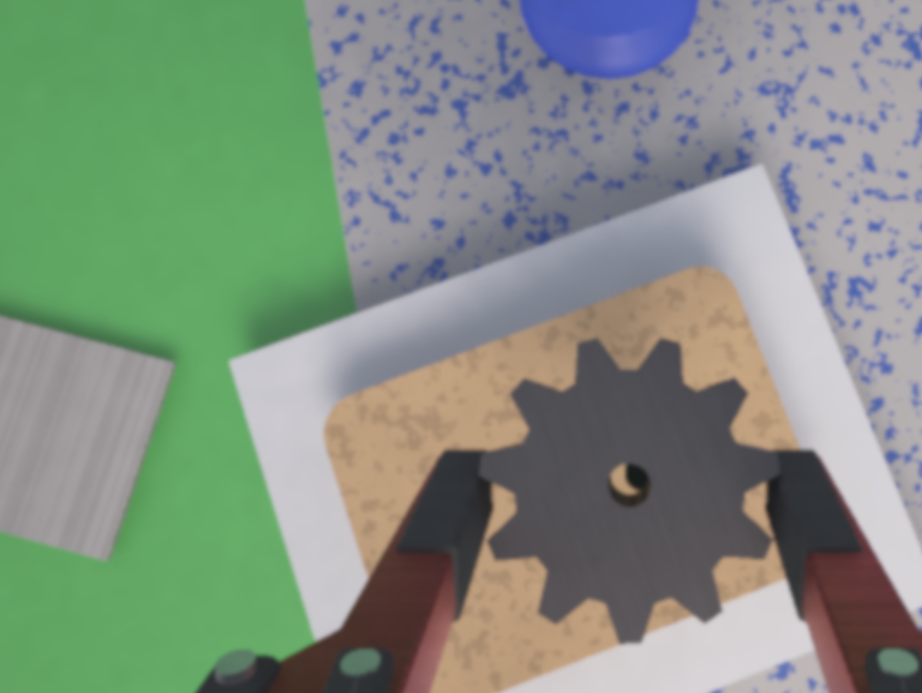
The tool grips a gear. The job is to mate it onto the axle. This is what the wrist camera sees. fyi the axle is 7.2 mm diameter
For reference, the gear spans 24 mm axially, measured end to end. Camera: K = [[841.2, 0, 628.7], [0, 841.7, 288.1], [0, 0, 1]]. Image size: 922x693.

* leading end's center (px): (629, 474)
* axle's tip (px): (641, 473)
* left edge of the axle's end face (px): (624, 473)
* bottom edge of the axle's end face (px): (641, 491)
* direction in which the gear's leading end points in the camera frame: [0.00, 0.14, 0.99]

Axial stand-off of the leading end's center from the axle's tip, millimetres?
Can't tell exactly when looking along the axis: probably 0 to 10 mm. A side view would help.
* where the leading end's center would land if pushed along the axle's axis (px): (629, 474)

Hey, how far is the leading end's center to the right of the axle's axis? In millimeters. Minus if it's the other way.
-2.5

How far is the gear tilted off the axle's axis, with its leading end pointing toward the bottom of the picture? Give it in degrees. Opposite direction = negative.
0

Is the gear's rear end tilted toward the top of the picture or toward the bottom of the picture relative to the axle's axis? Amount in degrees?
0°
